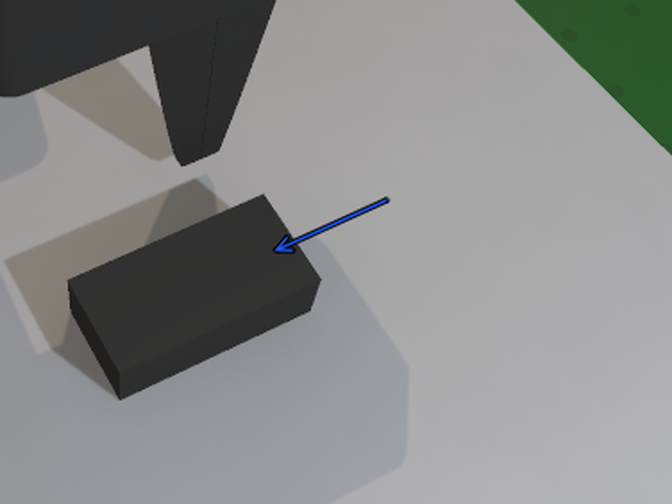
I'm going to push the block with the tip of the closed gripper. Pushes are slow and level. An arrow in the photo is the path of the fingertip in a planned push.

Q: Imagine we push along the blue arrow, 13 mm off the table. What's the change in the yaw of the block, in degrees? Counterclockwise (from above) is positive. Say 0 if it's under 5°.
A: 0
